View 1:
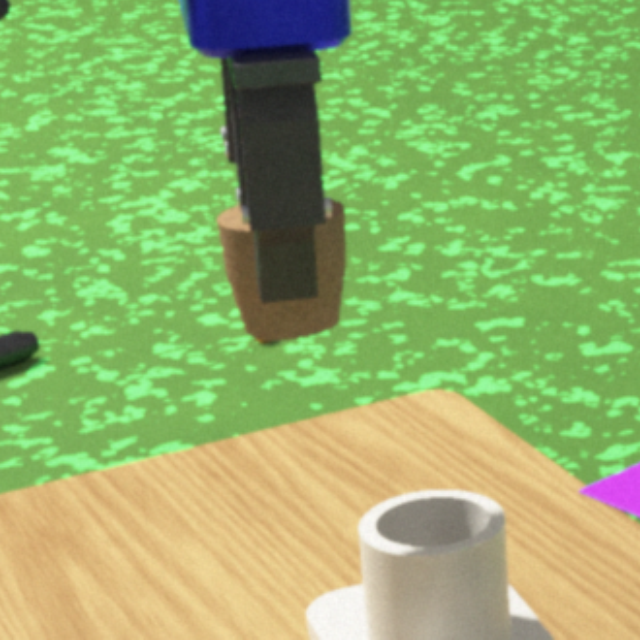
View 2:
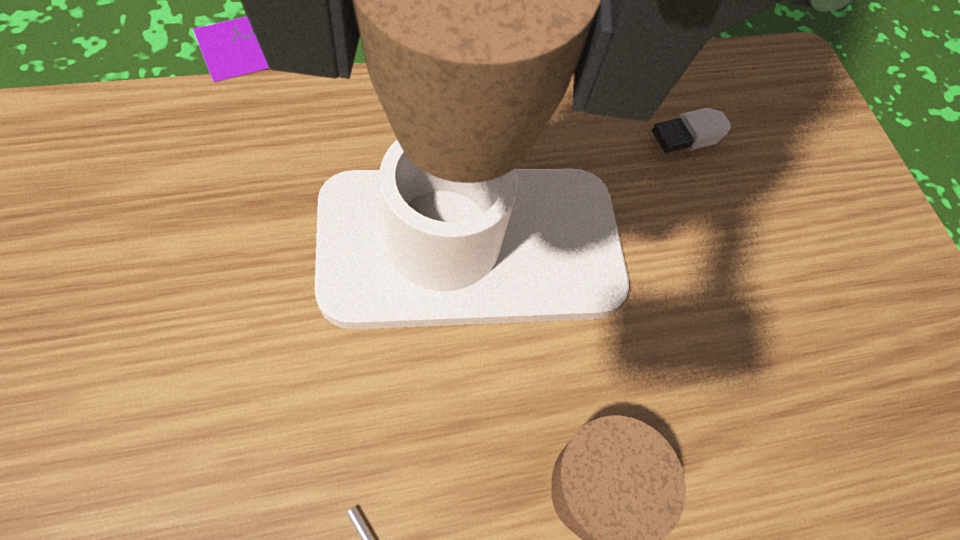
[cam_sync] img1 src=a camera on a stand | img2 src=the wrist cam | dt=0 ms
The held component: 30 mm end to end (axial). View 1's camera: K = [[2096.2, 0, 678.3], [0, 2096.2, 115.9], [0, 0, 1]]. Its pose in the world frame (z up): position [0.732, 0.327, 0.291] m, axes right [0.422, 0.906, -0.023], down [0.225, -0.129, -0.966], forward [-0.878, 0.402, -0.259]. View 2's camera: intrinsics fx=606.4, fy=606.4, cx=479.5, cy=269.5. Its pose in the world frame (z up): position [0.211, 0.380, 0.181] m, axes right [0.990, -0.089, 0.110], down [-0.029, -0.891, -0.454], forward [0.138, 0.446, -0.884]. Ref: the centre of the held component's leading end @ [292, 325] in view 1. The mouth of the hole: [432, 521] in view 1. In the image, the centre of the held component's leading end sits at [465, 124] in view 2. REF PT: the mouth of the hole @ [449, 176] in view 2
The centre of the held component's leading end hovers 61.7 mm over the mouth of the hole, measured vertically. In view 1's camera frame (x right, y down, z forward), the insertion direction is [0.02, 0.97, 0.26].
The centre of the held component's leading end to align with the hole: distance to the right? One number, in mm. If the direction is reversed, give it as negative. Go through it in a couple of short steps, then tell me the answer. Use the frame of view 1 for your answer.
Lower end at [292, 325], hole at [432, 521]
Gap along the axis ≈ 61.7 mm
Pushed straight in, it lands at [308, 541]
Its miss has a component of 125.0 px to the left
Scale that way ≈ 3.75 px/mm
Offset = 125.0 / 3.75 = 33.3 mm
=> 33.3

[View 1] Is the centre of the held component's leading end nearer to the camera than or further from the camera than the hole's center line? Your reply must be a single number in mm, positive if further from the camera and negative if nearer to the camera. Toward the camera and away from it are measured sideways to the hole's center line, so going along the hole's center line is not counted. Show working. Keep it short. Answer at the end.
View 1: lower end at [292, 325], hole at [432, 521]
View 2: lower end at [465, 124], hole at [449, 176]
Let g be the gap along the axis, d the offset away from view 1's camera, and s the offset to the right in view 1
s ≈ -33.3 mm
In view 1 it looks 52.8 mm out along the axis: 0.9 g + 0.43 d + 0.01 s = 52.8
In view 2 it looks 1.8 mm across the axis (right is positive): -0.99 d + 0.11 s = 1.8
Solving: g = 61.7 mm, d = -5.5 mm
=> -5.5

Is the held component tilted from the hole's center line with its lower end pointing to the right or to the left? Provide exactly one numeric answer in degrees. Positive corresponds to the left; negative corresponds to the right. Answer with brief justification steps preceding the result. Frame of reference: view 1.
Lower end at [292, 325]
10 mm back along its center line: [288, 288]
If it were straight, that would be at [289, 288]
The difference has a component of 1.0 px to the left
At about 3.94 px/mm, that's 1.0 / 3.94 = 0.3 mm
Its upper end leans asin(0.3 / 10) = 2° that way, so its lower end points to the right
=> -2

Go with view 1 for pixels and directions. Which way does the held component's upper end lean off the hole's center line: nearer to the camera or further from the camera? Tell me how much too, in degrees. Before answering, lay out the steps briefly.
Lower end at [292, 325]
10 mm back along its center line: [288, 288]
If it were straight, that would be at [289, 288]
The difference has a component of 0.5 px further from the camera
At about 1.28 px/mm, that's 0.5 / 1.28 = 0.4 mm
Its upper end leans asin(0.4 / 10) = 2° that way, so its lower end points nearer to the camera
=> further, 2 deg
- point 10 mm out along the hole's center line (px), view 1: [430, 487]
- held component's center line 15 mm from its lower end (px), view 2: [470, 59]
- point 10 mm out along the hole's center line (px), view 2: [451, 154]
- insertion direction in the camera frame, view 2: [-0.11, 0.45, 0.88]
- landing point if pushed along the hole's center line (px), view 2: [444, 281]

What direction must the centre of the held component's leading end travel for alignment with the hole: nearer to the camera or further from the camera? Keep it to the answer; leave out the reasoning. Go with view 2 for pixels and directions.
further

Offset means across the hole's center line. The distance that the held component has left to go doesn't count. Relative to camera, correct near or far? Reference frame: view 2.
Far
